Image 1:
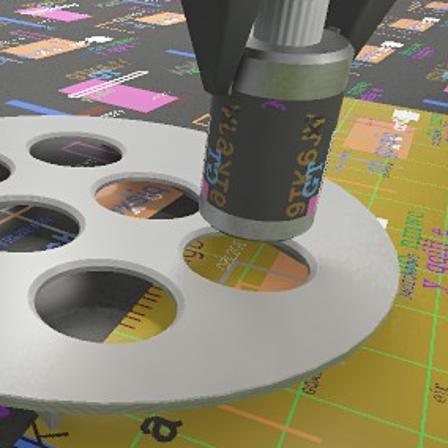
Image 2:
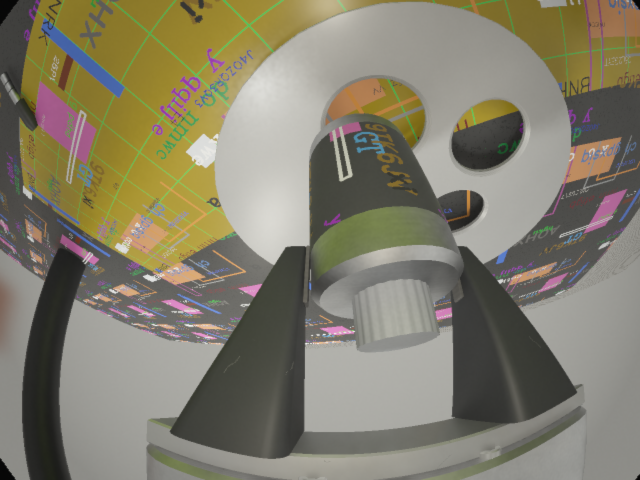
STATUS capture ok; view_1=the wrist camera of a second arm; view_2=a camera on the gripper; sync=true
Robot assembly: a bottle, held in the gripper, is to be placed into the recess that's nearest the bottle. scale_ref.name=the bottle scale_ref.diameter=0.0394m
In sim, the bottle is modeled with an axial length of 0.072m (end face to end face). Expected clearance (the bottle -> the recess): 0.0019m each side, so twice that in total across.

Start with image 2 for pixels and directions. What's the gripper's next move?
Tilt the bottle's back end 4.2 degrees left, pivoting on its leading end. Move the bottle 1.02 cm right and 0.52 cm to the near side. Then slide it straight in.
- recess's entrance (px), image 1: [246, 255]
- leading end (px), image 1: [254, 216]
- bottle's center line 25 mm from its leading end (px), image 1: [266, 148]
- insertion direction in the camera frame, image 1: [-0.06, 0.84, 0.54]
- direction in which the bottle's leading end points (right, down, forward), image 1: [-0.02, 0.80, 0.60]
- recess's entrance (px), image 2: [377, 127]
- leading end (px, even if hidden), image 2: [358, 155]
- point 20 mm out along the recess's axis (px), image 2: [385, 155]
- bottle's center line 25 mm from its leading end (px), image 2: [369, 197]
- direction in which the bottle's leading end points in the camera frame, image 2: [-0.05, -0.81, 0.58]
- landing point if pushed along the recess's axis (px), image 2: [356, 142]
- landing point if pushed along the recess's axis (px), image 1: [249, 241]

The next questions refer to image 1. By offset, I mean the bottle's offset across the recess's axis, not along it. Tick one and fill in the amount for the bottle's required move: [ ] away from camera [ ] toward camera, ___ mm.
Toward camera, 11.5 mm
